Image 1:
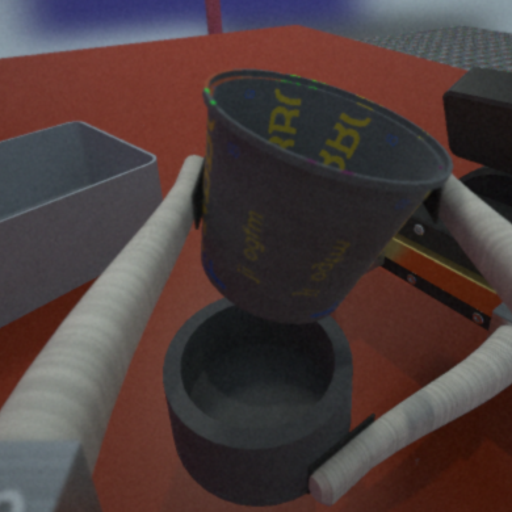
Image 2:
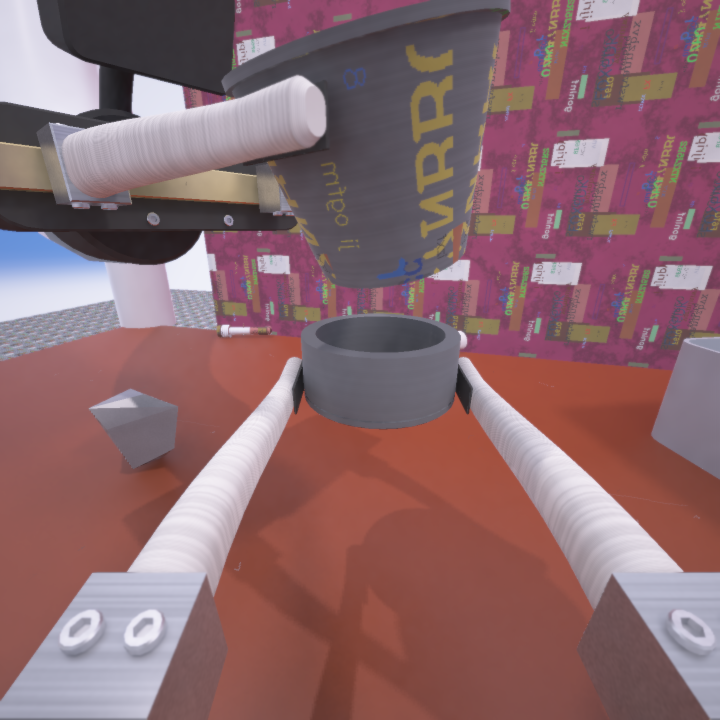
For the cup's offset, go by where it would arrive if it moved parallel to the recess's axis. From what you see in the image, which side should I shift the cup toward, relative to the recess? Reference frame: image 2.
The left
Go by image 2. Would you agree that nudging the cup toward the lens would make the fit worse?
Yes
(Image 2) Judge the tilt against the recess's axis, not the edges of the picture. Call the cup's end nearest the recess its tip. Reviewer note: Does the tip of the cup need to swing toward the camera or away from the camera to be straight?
The tip needs to swing 15.4° toward the camera.
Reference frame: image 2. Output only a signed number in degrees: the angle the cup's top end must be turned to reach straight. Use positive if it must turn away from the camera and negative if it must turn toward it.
15.4
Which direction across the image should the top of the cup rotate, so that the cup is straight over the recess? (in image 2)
Right
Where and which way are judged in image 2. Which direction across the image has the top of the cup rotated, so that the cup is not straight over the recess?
Left
